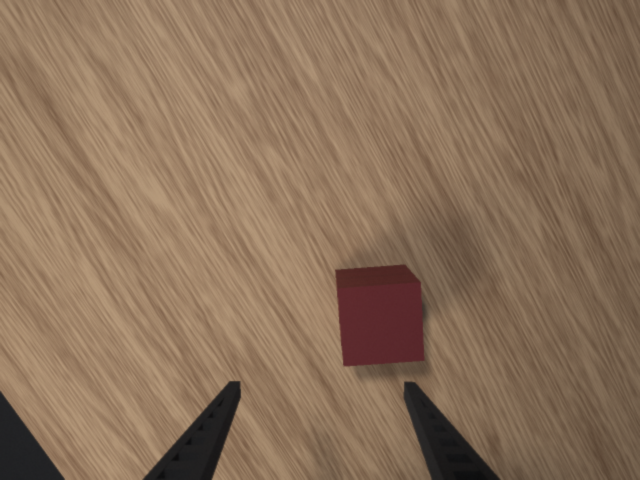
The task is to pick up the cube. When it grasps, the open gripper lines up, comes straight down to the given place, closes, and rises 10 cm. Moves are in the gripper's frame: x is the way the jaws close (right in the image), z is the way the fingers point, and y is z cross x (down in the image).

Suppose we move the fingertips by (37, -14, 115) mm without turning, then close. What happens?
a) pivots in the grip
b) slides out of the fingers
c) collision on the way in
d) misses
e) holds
e

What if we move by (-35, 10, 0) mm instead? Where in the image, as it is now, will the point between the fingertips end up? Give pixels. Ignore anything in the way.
(234, 413)

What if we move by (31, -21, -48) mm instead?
(434, 406)

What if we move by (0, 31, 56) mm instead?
(322, 391)

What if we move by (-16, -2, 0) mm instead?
(282, 384)

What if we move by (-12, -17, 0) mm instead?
(290, 349)

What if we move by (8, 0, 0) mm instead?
(343, 389)

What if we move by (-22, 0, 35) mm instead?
(275, 352)
